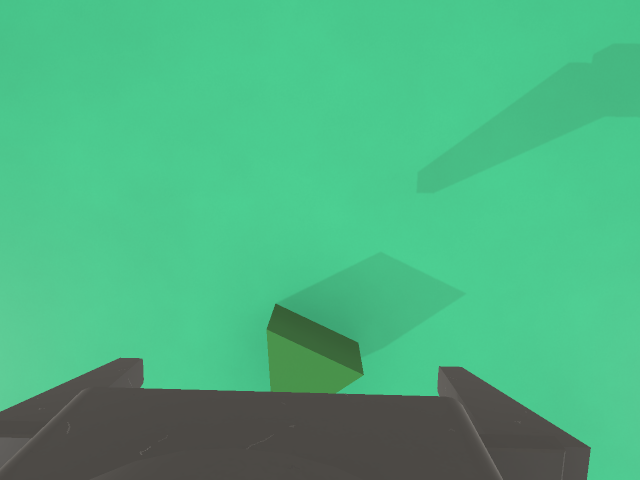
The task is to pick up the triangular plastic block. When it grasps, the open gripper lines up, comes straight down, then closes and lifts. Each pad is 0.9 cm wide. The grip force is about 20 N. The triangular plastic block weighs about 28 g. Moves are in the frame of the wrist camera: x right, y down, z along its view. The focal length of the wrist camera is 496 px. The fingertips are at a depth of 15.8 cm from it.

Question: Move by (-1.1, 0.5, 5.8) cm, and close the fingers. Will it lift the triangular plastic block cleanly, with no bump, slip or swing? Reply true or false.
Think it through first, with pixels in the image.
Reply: Open fingertips: (165, 345) and (380, 351)
Their height above the table: 1.9 cm
Way in: clear.
The fingers overlap it by 1.6 cm from their tips.
Width at the pads: 3.9 cm
Once gripped, the pads press on it about 5° from head-on.
Weight: about 28 g
Center of mass: (303, 362), 0.9 cm horizontally from the middle of where it's gripped
The pads can hold that.
Answer: true

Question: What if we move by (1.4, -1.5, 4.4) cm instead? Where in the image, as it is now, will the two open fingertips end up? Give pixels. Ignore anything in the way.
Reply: (216, 305) and (447, 311)

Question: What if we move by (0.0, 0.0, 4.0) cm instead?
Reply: (178, 343) and (414, 350)

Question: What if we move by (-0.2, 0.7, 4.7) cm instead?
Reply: (180, 357) and (406, 363)

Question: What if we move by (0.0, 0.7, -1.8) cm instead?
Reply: (121, 410) and (452, 419)
